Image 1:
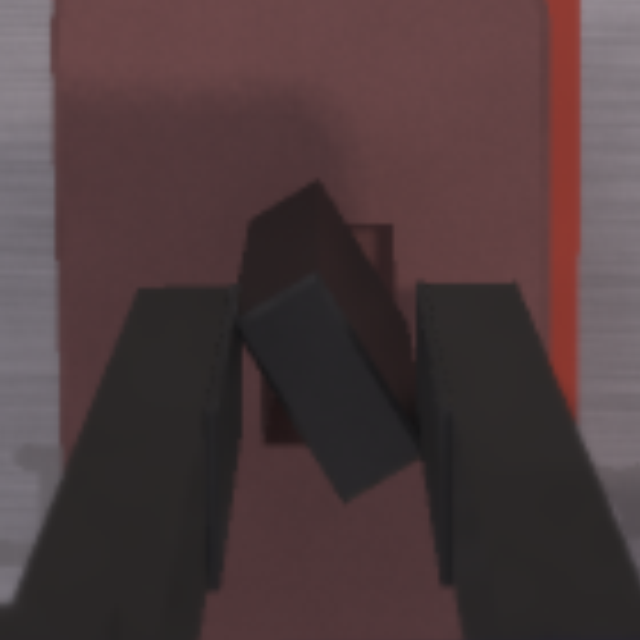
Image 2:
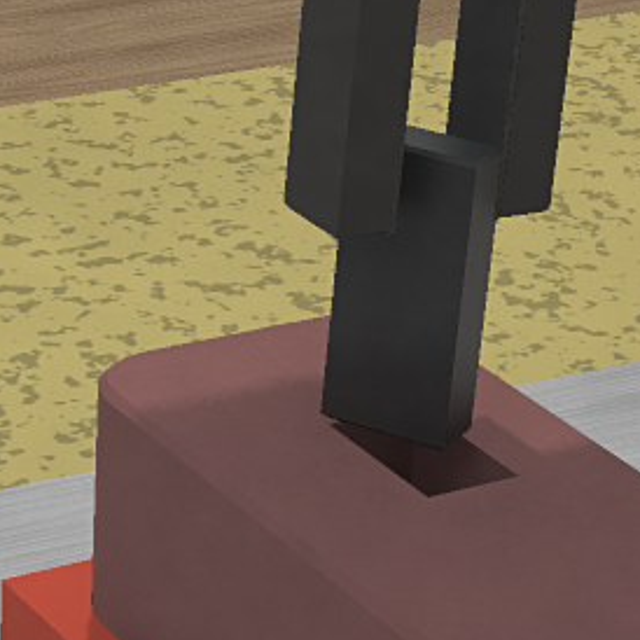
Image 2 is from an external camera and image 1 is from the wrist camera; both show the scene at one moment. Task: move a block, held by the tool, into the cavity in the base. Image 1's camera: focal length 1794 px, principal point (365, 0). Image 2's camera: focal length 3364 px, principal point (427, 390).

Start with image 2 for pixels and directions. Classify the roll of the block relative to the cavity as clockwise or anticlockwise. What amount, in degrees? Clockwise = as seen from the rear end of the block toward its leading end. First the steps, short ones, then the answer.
Across its leading end, its midline runs from (338, 408) to (452, 441)
Matched to the cavity, that would run from (361, 400) to (430, 450)
So it's rolled about 31° anticlockwise
So: Anticlockwise, 31°
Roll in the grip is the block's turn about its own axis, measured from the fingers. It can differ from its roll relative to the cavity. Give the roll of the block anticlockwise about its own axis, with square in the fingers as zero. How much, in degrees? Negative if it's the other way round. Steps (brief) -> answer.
Across its leading end, its midline runs from (338, 408) to (452, 441)
Square in the fingers, that would run from (361, 400) to (430, 450)
So it's rolled about 31° anticlockwise
So: 31
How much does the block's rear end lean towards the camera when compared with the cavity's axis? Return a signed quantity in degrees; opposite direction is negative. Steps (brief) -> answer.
If it were straight, the block would be seen about 65° from end-on
It's seen about 66° from end-on
Its rear end leans 66 - 65 = 1° further from the camera, so its leading end points nearer to the camera
So: -1
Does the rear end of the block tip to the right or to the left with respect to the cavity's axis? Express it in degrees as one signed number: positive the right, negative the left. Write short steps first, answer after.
Leading end at (395, 424)
30 mm back along its center line: (423, 171)
If it were straight, that would be at (413, 173)
The difference has a component of 10.1 px to the right
At about 9.29 px/mm, that's 10.1 / 9.29 = 1.1 mm
Its rear end leans asin(1.1 / 30) = 2° that way, so its leading end points to the left
So: 2
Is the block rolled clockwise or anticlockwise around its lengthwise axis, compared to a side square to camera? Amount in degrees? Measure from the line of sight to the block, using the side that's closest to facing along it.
Clockwise, 24°
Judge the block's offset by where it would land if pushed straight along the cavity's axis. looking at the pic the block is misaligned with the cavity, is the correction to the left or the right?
to the right
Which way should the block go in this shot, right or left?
It should go right.
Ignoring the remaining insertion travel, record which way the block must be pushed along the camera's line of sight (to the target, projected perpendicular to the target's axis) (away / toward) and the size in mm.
Toward, 5.0 mm
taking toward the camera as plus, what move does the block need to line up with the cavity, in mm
+5.0 mm
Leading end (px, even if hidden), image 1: (329, 270)
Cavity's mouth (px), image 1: (327, 335)
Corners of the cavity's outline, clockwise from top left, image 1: (258, 223), (394, 223), (395, 445), (261, 445)
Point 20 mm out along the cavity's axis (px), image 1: (316, 408)
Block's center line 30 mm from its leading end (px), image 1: (330, 374)
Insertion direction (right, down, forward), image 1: [0.02, -0.10, 1.00]
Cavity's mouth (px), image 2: (422, 449)
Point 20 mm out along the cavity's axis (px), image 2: (435, 282)
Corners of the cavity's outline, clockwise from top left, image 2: (328, 424), (417, 404), (519, 476), (427, 497)
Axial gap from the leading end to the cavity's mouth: 0.4 mm
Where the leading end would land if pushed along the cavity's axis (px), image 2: (395, 428)
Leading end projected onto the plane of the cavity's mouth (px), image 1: (329, 269)
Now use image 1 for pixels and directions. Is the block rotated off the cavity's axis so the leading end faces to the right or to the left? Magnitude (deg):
Left, 2°
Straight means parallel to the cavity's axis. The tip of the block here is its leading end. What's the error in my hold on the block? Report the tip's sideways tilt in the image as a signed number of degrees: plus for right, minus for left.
-2°
